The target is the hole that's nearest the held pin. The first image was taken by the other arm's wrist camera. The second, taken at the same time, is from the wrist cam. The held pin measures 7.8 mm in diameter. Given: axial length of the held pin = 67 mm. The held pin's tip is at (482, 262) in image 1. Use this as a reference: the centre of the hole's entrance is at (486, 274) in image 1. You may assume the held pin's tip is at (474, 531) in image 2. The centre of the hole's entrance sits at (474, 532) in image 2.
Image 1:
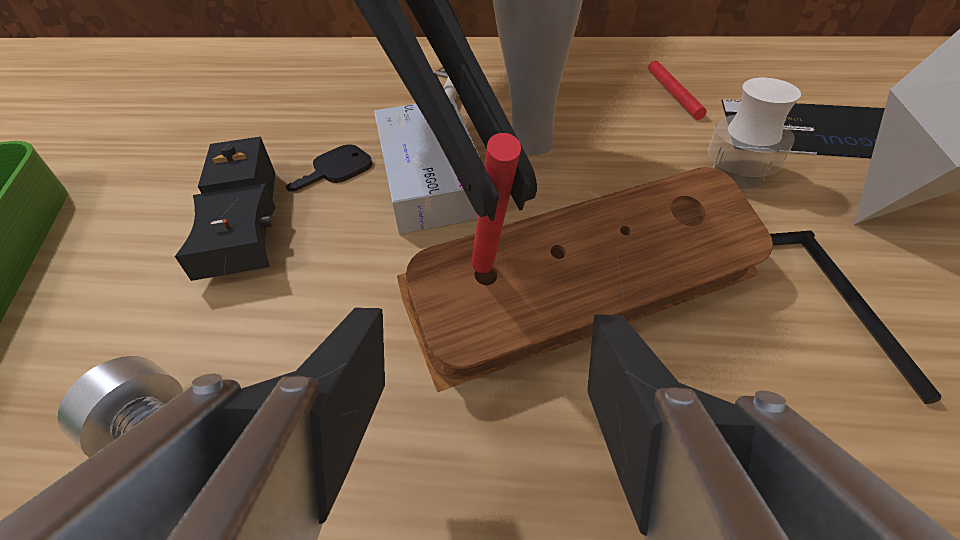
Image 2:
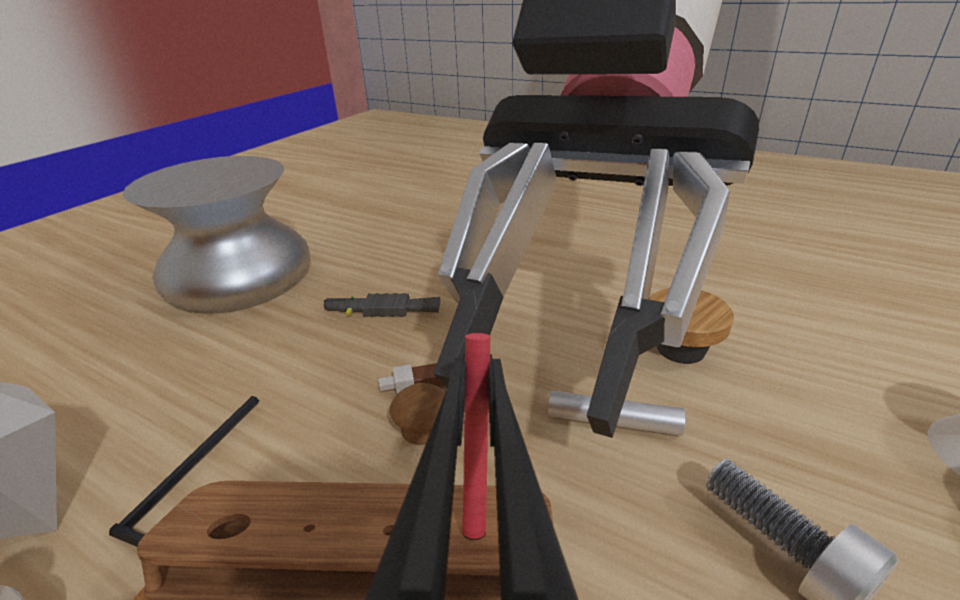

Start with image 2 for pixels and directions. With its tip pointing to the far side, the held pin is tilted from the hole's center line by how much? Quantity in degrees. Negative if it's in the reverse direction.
-1

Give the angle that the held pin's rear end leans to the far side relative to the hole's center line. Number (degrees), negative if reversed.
1

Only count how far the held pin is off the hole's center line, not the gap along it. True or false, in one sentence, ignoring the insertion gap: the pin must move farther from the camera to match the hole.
True, it must move farther from the camera.

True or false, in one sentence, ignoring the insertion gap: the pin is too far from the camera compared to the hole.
False, it is not too far from the camera.
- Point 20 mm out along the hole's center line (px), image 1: (492, 249)
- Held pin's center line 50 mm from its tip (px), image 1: (496, 186)
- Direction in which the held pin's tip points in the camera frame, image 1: [-0.07, 0.38, 0.92]
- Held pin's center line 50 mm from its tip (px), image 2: (477, 388)
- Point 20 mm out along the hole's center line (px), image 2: (473, 479)
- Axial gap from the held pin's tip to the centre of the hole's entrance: 3 mm
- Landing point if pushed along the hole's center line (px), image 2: (474, 538)
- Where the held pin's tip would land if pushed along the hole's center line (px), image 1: (481, 266)
